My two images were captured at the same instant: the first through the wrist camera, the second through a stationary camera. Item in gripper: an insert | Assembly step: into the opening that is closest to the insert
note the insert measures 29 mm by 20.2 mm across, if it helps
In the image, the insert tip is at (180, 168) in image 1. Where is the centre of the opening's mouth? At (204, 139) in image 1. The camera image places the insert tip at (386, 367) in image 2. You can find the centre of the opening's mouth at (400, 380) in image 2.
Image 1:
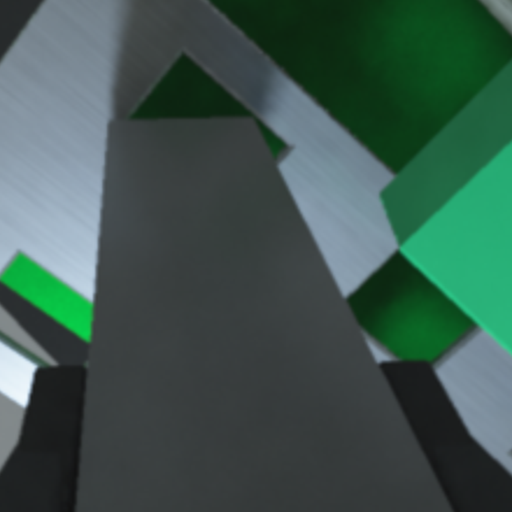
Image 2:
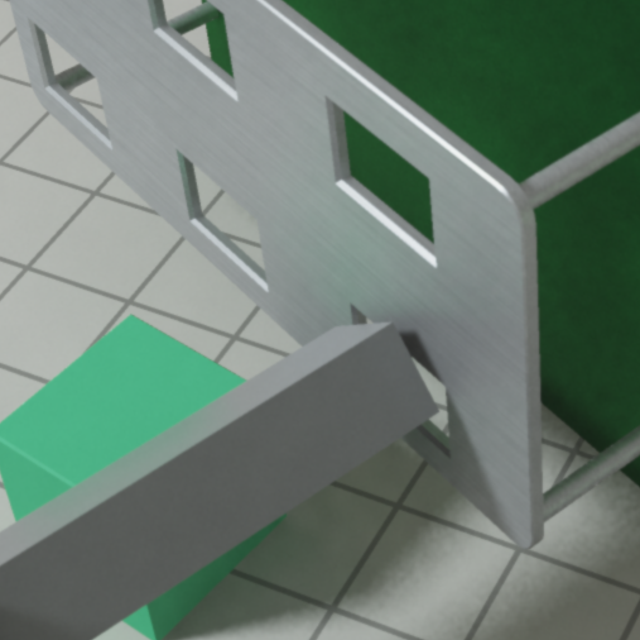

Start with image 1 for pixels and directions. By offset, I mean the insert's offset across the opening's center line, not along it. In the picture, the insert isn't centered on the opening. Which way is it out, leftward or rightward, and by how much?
Leftward, 5.8 mm
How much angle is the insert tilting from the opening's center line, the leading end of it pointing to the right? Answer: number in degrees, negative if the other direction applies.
-1
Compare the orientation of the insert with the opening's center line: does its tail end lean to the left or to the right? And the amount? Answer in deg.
Right, 1°
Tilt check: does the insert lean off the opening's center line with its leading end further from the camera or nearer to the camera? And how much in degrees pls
0°
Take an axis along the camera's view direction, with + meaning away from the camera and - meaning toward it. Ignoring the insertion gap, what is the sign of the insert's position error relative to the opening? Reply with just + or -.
+
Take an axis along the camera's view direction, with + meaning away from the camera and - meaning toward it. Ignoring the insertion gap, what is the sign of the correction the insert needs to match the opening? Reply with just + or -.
-
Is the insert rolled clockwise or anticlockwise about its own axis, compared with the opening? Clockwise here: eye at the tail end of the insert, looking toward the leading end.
Anticlockwise
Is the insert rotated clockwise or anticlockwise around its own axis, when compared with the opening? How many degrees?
Anticlockwise, 41°
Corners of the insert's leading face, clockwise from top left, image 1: (107, 120), (252, 117), (248, 213), (112, 216)
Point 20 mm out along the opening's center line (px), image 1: (210, 170)
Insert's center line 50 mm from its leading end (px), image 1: (197, 266)
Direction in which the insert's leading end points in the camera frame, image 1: [-0.03, -0.50, 0.87]
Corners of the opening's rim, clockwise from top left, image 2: (352, 307), (442, 387), (447, 454), (360, 374)
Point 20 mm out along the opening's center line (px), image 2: (321, 430)
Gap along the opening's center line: 3.4 mm
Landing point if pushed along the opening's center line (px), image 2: (400, 359)
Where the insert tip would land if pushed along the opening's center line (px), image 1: (179, 163)
